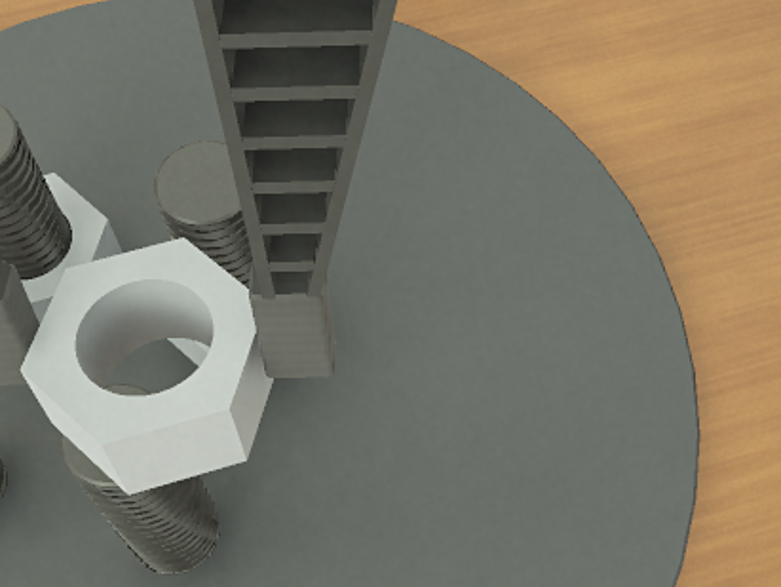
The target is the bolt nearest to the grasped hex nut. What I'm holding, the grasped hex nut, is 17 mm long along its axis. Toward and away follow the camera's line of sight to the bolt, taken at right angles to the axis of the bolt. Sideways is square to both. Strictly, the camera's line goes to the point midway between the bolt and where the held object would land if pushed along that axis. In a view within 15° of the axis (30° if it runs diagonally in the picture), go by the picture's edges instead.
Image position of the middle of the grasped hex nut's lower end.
(168,392)
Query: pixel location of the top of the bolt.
(114,433)
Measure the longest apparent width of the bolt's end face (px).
108 px
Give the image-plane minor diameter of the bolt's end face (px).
93 px
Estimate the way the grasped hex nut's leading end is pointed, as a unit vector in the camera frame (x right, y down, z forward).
[0.02, 0.52, 0.85]
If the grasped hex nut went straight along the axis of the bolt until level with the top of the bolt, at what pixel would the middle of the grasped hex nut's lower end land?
(187,434)
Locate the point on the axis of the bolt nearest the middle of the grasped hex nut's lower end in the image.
(89,390)
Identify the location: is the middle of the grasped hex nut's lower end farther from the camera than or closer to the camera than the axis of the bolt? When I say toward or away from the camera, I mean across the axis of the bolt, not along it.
closer
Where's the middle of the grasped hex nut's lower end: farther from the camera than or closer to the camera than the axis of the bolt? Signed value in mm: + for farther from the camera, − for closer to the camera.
-6.7
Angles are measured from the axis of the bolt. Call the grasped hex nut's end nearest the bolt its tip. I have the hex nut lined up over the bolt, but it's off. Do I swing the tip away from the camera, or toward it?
Away from the camera.
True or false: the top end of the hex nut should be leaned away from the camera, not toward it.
False
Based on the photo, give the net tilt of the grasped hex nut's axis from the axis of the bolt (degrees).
6 degrees
